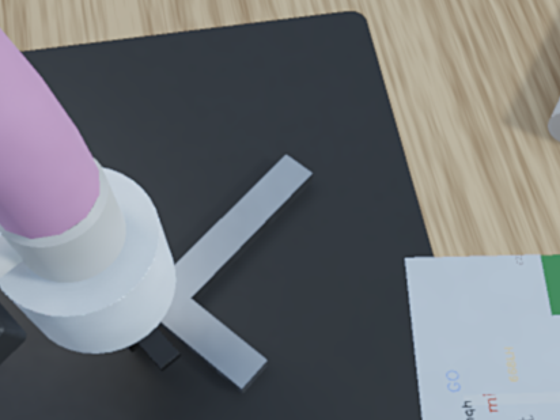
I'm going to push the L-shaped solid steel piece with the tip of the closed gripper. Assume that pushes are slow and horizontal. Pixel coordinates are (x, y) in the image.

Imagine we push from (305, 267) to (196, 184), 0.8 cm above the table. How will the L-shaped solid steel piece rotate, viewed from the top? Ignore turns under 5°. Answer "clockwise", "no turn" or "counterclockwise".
counterclockwise
